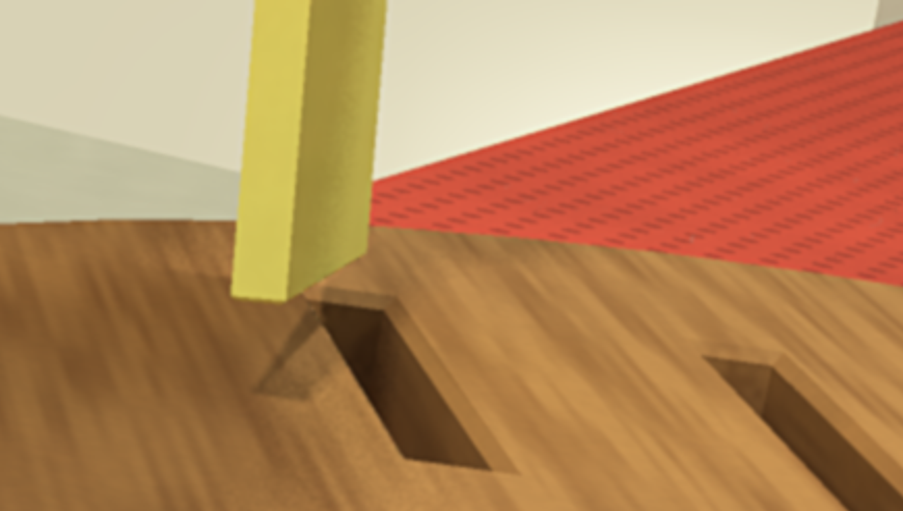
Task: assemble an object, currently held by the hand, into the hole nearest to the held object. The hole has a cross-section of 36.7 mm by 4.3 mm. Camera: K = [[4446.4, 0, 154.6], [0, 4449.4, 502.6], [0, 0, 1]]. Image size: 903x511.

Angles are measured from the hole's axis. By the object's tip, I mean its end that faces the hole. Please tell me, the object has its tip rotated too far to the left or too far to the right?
Too far to the right.

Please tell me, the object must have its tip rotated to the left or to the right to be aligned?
To the left.

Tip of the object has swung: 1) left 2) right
2

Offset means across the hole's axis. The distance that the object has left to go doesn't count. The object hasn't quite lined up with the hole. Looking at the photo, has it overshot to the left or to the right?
It has overshot to the left.

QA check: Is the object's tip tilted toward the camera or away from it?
The tip is tilted 6° toward the camera.

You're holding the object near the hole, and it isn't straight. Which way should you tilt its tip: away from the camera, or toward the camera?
away

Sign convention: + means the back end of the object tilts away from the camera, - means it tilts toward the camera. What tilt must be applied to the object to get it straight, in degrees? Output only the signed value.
-6
